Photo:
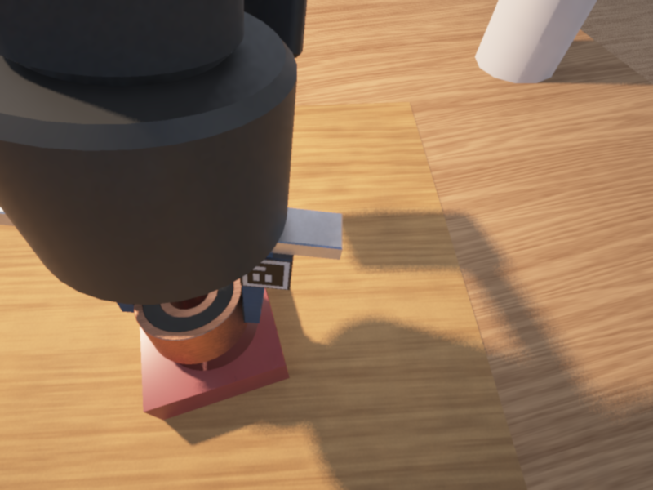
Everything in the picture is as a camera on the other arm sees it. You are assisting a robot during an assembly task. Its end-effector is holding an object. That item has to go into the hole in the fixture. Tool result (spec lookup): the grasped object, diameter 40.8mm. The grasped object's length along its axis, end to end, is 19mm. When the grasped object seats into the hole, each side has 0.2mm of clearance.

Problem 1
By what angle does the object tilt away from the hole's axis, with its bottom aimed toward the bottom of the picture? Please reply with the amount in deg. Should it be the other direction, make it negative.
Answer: +9.0
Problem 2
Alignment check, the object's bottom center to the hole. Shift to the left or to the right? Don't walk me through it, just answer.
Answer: right
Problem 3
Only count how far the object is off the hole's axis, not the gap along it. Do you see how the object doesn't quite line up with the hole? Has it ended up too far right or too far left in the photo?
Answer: It's ended up too far left.
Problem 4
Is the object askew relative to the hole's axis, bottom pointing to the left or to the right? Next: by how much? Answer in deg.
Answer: left, 0.4 degrees
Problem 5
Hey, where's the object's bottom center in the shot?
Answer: (201, 318)
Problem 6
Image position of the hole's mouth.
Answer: (211, 322)
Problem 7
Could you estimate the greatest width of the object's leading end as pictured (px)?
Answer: 102 px
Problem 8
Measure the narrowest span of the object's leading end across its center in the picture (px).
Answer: 77 px
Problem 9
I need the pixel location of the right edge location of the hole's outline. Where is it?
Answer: (257, 322)
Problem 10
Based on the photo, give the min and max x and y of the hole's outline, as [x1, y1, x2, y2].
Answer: [163, 281, 258, 370]
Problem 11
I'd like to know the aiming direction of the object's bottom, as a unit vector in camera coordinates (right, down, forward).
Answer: [-0.01, 0.68, 0.73]
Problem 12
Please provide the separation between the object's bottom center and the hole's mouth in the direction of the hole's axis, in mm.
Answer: 5.0 mm
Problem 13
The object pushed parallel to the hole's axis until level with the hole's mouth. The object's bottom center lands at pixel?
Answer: (204, 323)
